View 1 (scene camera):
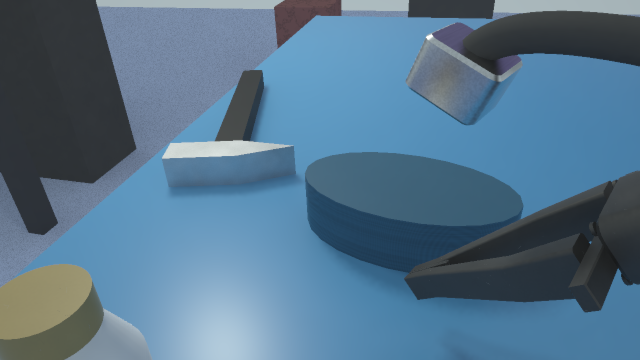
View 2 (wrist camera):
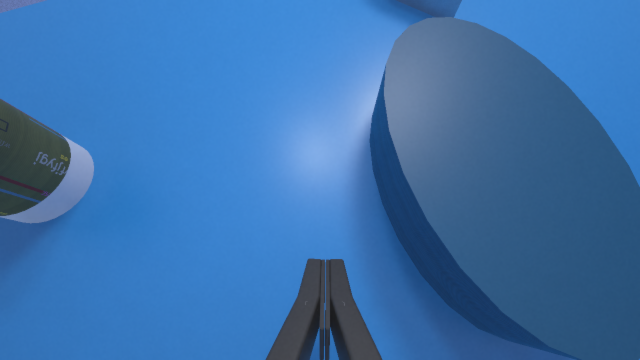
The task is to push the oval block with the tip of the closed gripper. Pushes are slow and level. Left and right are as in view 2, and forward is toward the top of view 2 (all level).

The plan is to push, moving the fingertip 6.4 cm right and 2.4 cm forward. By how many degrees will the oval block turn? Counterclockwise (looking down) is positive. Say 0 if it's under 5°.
16

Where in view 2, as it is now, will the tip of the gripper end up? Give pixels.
(487, 210)
